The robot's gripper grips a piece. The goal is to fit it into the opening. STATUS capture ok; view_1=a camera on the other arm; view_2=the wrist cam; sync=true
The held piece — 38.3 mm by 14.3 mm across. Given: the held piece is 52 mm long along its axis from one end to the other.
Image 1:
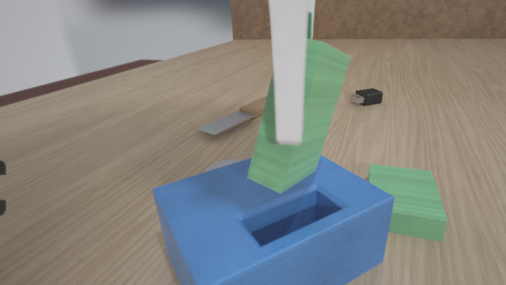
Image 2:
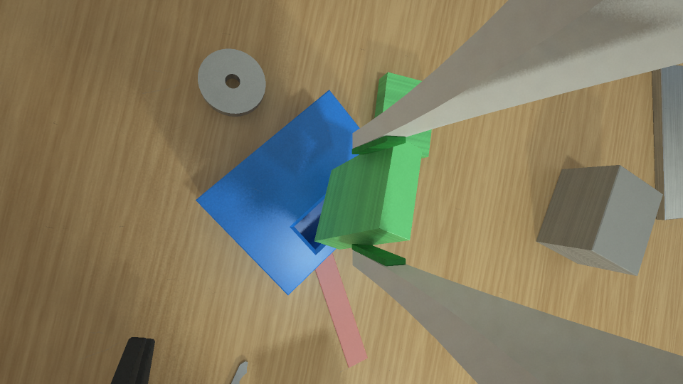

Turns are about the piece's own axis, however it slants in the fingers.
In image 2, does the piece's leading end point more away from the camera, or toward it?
away

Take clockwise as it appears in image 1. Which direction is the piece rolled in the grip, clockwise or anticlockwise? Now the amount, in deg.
21° clockwise
